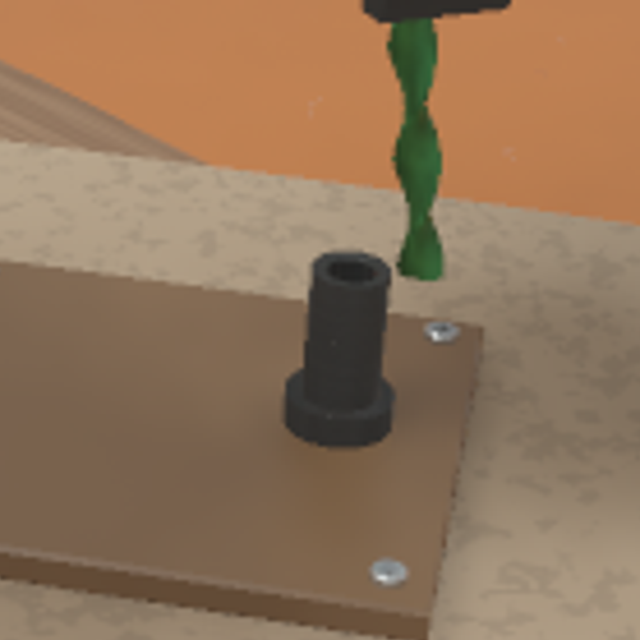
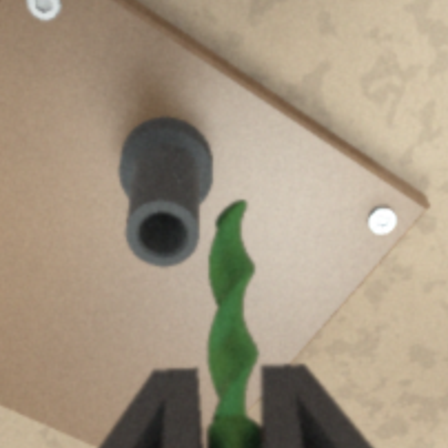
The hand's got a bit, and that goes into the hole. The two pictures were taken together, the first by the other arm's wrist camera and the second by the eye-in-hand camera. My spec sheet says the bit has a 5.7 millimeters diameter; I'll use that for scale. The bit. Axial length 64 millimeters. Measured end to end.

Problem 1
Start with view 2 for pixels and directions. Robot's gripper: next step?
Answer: Swing the bit's tail end 7.6° closer to the camera, pivoting on its leading end. Shift the bit 8.8 mm left and 4.8 mm farther from the camera. Then guide it straight in.
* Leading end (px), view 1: [421, 274]
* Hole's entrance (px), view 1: [351, 268]
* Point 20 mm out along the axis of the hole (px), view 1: [365, 117]
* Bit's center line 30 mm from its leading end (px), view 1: [412, 42]
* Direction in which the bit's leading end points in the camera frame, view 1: [0.10, 0.80, 0.59]
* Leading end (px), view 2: [231, 215]
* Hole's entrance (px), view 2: [162, 234]
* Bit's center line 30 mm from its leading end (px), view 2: [233, 389]
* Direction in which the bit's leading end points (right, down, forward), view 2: [-0.01, -0.77, 0.63]
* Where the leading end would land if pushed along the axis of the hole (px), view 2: [230, 203]
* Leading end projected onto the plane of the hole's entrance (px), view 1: [418, 297]

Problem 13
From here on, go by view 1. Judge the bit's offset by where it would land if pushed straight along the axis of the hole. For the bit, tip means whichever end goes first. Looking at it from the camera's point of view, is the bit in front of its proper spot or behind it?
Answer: front
